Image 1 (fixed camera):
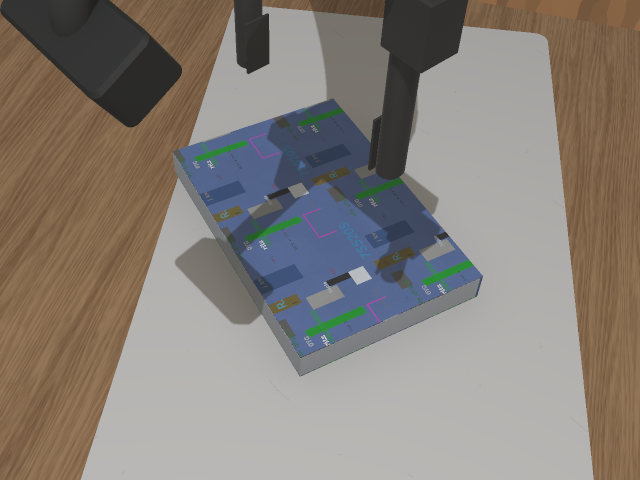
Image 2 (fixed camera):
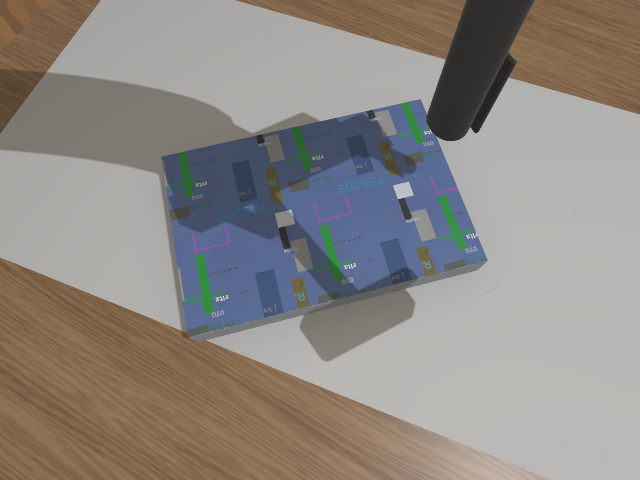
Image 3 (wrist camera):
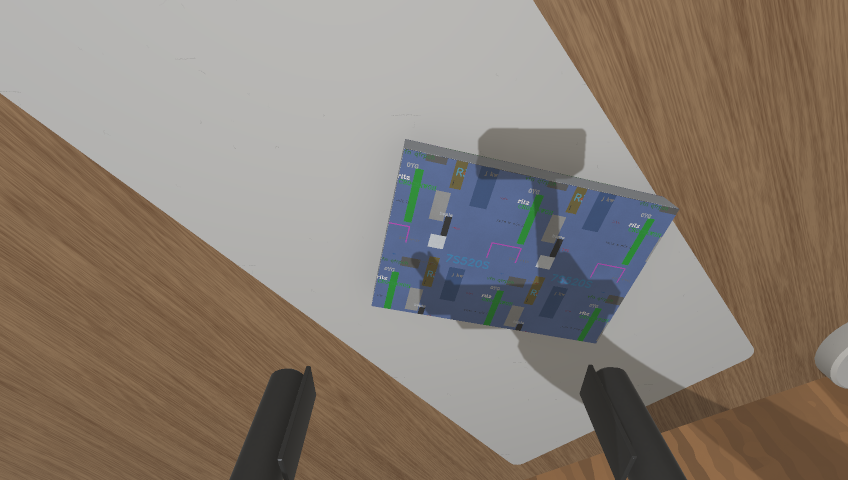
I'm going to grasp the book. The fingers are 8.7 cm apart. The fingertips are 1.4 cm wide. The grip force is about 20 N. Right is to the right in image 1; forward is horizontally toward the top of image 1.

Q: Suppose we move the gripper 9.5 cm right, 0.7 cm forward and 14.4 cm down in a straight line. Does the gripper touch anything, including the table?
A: No.
